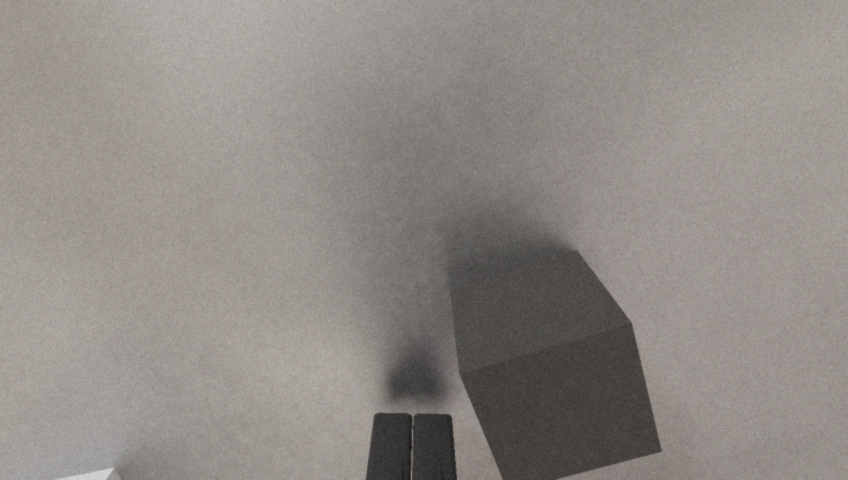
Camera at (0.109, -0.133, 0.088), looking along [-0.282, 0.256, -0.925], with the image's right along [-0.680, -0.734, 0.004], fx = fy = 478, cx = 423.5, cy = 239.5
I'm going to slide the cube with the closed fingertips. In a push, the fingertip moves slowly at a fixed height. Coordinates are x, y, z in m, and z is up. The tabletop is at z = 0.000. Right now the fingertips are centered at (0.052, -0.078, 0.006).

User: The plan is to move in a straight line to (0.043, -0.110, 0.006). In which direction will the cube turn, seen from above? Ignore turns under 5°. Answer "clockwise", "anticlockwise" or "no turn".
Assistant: anticlockwise
